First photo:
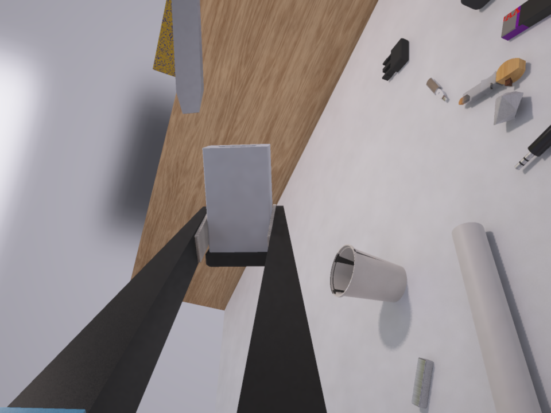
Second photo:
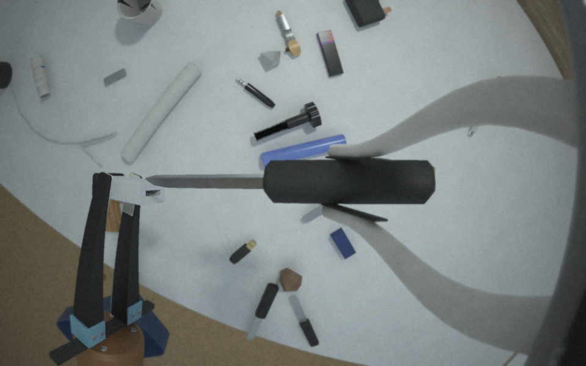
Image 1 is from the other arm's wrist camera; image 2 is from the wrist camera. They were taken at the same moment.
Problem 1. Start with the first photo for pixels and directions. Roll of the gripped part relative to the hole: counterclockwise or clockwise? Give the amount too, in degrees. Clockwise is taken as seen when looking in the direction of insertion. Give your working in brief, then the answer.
Across its tip, its midline runs from (183, 113) to (198, 112)
Matched to the hole, that would run from (181, 113) to (200, 112)
So it's rolled about 25° clockwise
Answer: 25 deg clockwise
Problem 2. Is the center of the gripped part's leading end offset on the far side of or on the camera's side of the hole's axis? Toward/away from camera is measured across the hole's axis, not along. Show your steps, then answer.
The first photo: tip at (190, 113), hole at (237, 146)
The second photo: tip at (149, 181), hole at (153, 193)
Let g be the gap along the axis, d the offset away from the first photo's camera, and s the offset to the right in the first photo
s ≈ -15.7 mm
In the first photo it looks 12.5 mm out along the axis: 1.0 g + 0.07 d = 12.5
In the second photo it looks -5.1 mm across the axis (down is positive): -0.94 d - 0.35 s = -5.1
Solving: g = 11.7 mm, d = 11.3 mm
Answer: Far side
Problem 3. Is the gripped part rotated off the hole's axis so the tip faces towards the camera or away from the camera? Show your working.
If it were straight, the gripped part would be seen about 90° from end-on
It's seen about 96° from end-on
Its back end leans 96 - 90 = 6° away from the camera, so its tip points towards the camera
Answer: Towards
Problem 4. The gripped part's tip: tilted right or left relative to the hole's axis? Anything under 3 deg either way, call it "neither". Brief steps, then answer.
Tip at (190, 113)
30 mm back along its center line: (186, 27)
If it were straight, that would be at (184, 25)
The difference has a component of 1.7 px right
At about 2.87 px/mm, that's 1.7 / 2.87 = 0.6 mm
Its back end leans asin(0.6 / 30) = 1° that way, so its tip points left
Answer: neither
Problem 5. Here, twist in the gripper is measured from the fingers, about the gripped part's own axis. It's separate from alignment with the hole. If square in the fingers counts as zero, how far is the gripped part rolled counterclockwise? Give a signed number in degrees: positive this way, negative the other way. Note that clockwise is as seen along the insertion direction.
-26
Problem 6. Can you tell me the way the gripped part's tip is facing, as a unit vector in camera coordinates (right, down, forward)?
[0.03, 0.99, 0.12]
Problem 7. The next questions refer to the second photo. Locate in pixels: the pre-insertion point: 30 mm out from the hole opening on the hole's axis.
(197, 200)
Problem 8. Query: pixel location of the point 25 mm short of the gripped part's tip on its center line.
(191, 181)
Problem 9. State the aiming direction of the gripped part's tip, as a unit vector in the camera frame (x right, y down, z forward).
[-0.98, 0.00, 0.19]
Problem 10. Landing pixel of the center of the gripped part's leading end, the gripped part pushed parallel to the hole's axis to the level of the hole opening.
(132, 179)
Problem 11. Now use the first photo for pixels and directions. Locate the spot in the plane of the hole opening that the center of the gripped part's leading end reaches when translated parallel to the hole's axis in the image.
(193, 145)
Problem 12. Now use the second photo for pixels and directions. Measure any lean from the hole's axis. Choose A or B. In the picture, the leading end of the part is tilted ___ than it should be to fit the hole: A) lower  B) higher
A
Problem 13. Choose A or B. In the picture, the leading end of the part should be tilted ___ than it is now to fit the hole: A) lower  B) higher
B
